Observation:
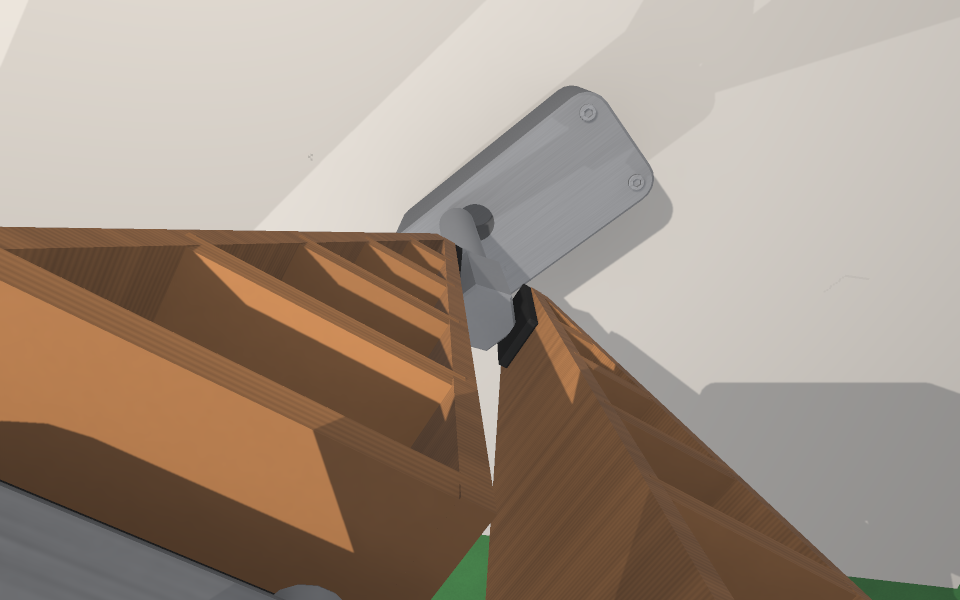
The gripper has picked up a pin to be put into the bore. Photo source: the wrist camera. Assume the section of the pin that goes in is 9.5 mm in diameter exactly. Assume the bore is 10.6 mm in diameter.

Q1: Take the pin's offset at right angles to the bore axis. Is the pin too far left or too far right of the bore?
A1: left
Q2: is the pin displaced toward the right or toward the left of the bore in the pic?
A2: toward the left
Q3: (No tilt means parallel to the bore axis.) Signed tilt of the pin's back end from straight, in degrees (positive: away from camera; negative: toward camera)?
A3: +3.2°
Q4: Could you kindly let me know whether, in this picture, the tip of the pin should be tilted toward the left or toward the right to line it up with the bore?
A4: The tip should be tilted toward the right.
